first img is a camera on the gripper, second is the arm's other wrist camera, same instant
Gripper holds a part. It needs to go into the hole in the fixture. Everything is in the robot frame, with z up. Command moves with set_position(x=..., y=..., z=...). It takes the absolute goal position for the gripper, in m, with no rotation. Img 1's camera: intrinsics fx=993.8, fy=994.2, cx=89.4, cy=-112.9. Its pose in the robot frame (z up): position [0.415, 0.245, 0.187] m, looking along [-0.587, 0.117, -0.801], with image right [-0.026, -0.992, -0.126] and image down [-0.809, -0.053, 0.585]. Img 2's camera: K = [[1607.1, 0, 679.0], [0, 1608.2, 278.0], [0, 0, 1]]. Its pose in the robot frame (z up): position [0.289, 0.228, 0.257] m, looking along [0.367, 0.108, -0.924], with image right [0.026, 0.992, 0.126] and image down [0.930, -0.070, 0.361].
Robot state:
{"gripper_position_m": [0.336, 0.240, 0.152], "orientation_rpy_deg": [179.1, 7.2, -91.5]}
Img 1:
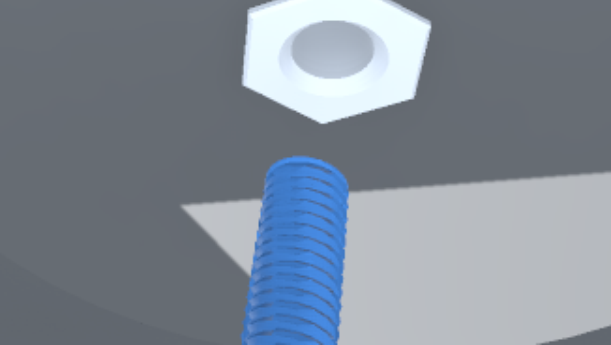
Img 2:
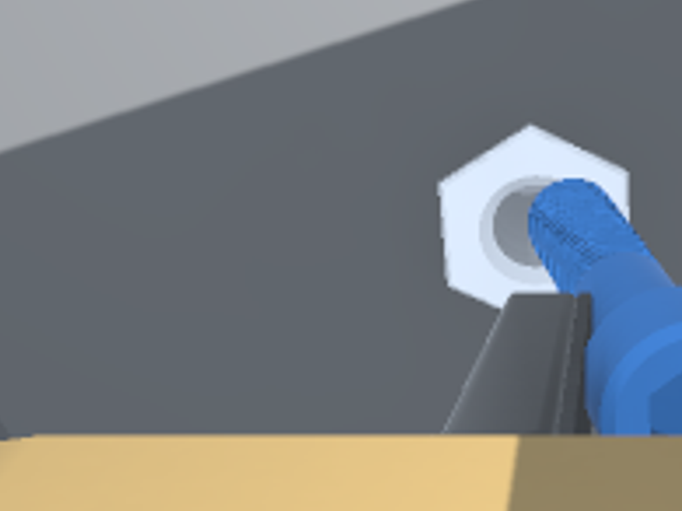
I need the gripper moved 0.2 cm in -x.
set_position(x=0.334, y=0.240, z=0.152)
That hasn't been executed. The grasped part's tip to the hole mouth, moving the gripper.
set_position(x=0.341, y=0.237, z=0.140)
